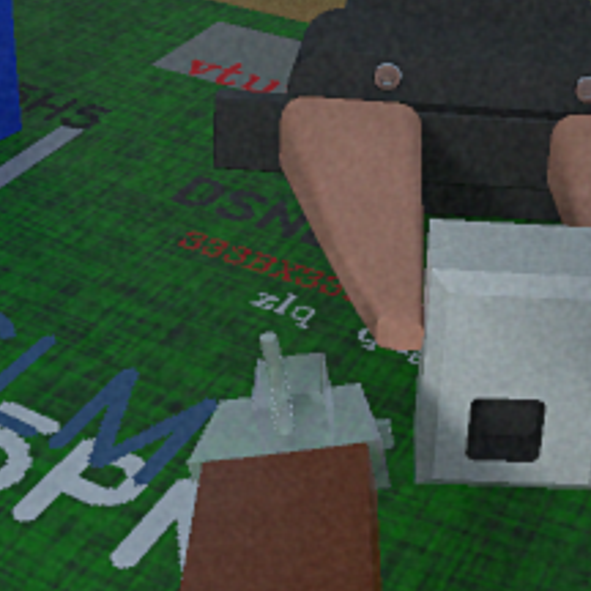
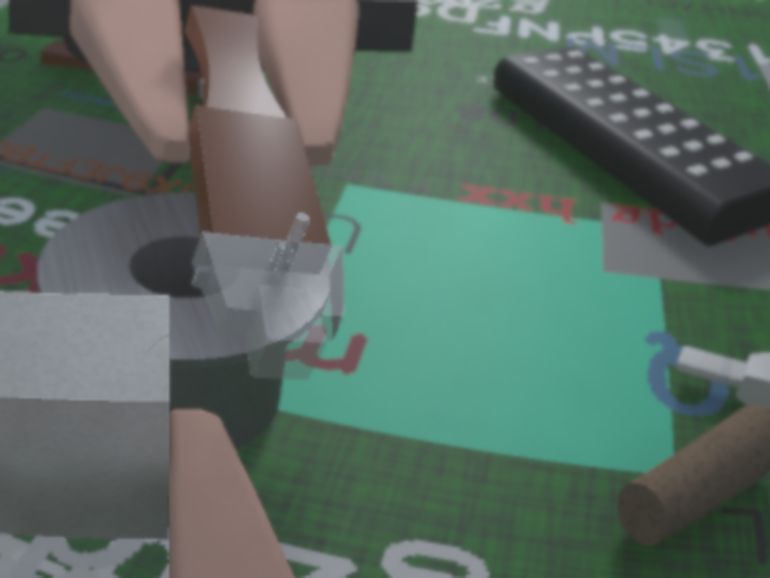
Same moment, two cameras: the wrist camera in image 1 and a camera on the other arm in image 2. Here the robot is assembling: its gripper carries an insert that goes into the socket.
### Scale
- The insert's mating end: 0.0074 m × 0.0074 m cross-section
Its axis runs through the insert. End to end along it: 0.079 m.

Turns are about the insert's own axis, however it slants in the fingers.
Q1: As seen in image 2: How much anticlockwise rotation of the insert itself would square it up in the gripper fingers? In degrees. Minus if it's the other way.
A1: +9
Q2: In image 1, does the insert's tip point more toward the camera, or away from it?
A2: Away
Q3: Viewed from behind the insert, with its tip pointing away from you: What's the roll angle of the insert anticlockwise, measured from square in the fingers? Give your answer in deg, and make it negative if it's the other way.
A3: +9
